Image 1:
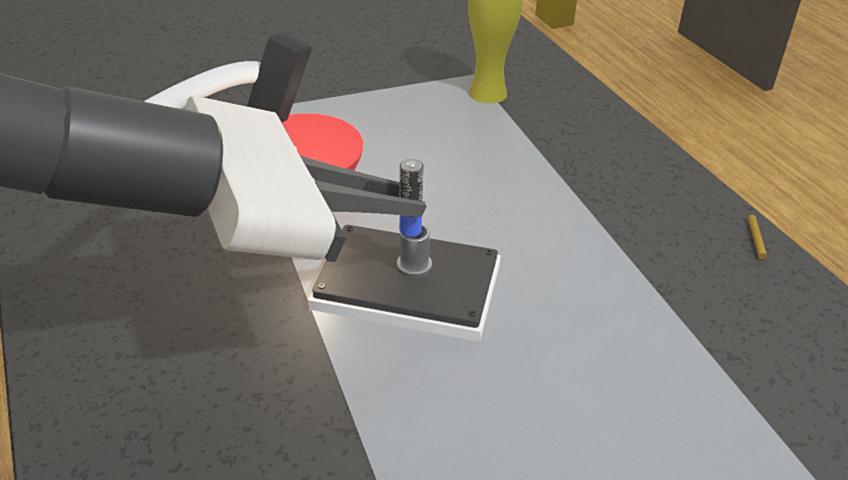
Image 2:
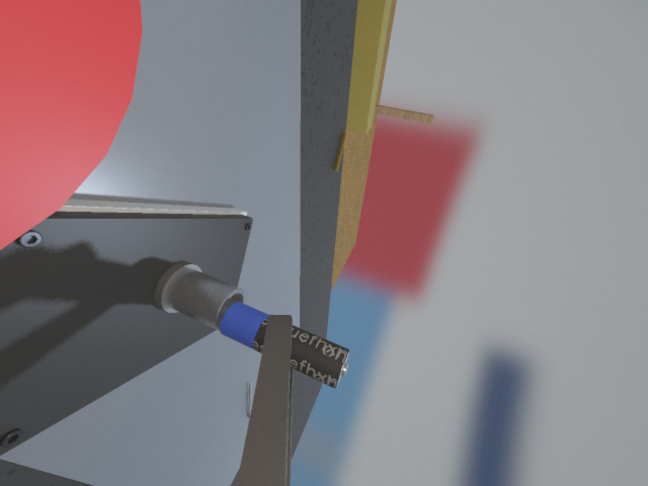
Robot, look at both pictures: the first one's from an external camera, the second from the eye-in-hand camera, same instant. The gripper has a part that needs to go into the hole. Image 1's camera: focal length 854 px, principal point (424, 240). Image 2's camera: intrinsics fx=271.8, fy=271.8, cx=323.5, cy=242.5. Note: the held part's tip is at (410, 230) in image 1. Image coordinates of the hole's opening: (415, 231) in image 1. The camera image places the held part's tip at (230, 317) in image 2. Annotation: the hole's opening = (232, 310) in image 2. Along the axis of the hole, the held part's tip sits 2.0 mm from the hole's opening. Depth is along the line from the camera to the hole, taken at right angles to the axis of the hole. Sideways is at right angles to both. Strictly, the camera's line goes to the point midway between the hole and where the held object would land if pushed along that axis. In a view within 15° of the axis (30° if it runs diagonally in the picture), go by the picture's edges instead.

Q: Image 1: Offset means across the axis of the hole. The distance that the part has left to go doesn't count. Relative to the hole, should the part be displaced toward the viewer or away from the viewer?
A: Away from the viewer
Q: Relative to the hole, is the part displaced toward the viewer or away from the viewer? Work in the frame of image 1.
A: Toward the viewer
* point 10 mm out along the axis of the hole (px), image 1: (415, 219)
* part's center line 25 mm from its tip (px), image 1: (410, 198)
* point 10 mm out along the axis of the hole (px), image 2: (251, 319)
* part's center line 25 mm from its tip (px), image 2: (283, 341)
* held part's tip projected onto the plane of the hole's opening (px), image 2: (227, 315)
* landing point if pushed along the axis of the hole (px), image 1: (410, 232)
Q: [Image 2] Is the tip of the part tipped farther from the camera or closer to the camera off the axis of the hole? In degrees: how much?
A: 0°
